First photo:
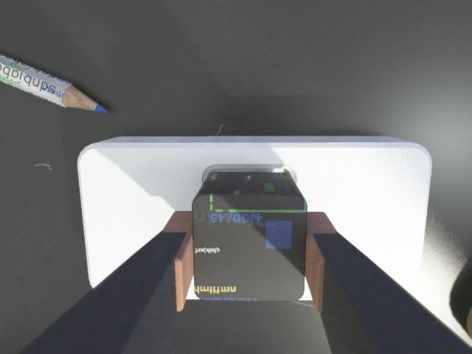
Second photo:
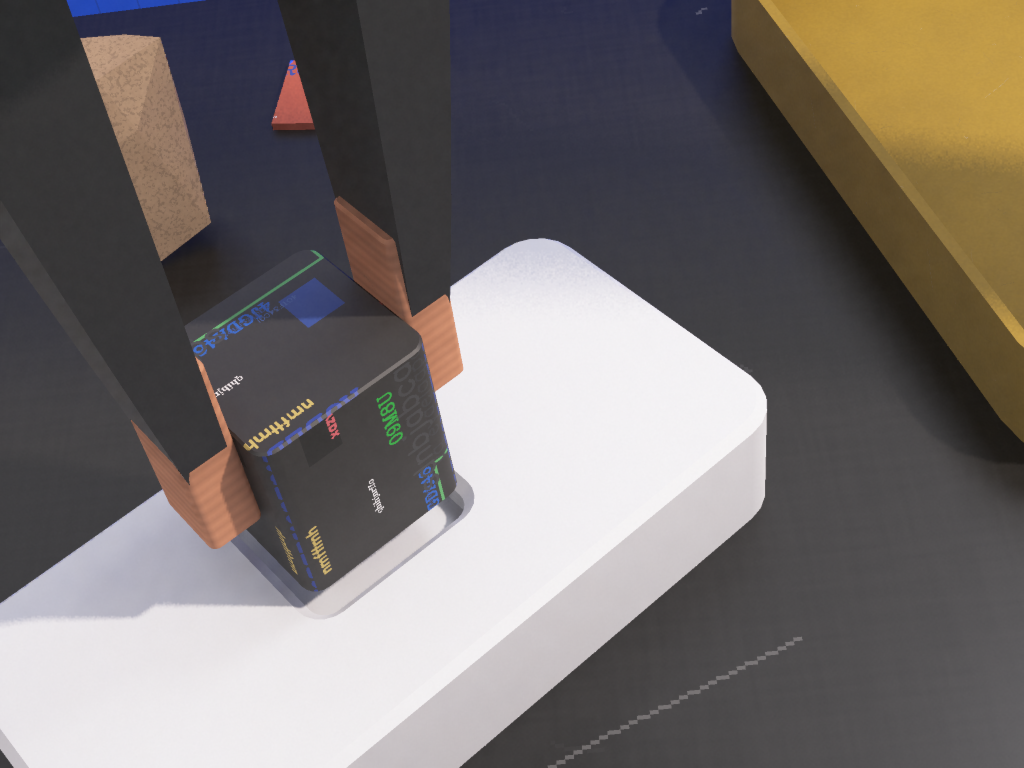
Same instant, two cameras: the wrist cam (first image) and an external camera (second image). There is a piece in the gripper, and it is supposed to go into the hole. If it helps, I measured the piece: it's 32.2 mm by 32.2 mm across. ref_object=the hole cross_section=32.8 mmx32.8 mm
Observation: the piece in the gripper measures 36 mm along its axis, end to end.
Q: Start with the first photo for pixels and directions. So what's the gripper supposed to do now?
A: It's lined up and straight, so slide it straight in.
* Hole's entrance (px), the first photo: (249, 210)
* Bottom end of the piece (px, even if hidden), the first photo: (249, 213)
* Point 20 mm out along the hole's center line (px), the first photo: (249, 227)
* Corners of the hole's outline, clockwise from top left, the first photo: (206, 169), (292, 169), (289, 249), (208, 249)
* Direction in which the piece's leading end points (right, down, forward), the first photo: [0.02, -0.19, 0.98]
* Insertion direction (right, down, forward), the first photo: [0.02, -0.21, 0.98]
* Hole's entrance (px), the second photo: (339, 501)
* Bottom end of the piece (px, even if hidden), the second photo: (334, 487)
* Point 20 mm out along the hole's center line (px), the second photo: (315, 429)
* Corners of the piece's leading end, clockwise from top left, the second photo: (209, 489), (351, 389), (461, 485), (314, 597)
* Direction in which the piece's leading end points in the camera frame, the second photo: [0.13, 0.65, 0.75]
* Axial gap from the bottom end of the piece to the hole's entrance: 3.9 mm
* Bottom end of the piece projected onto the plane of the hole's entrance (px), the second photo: (338, 500)
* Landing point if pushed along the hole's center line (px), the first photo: (249, 210)
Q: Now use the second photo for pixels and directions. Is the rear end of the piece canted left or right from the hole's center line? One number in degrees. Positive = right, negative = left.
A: 0
